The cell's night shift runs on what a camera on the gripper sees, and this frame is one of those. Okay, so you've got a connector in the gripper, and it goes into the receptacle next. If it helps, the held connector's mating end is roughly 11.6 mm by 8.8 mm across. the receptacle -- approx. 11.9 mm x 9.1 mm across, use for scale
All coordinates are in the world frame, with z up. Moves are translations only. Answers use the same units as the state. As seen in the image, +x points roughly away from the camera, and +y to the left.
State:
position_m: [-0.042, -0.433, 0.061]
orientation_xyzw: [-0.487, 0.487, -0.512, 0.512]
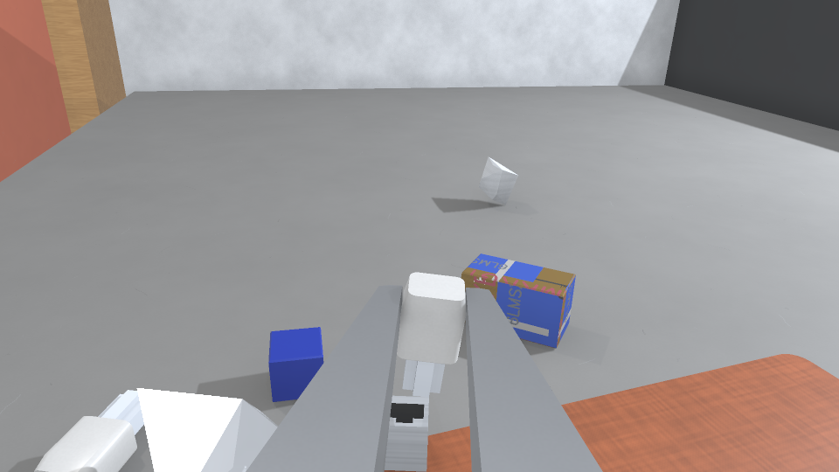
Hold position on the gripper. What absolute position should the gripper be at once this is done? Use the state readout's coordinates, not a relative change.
[-0.042, -0.433, 0.061]
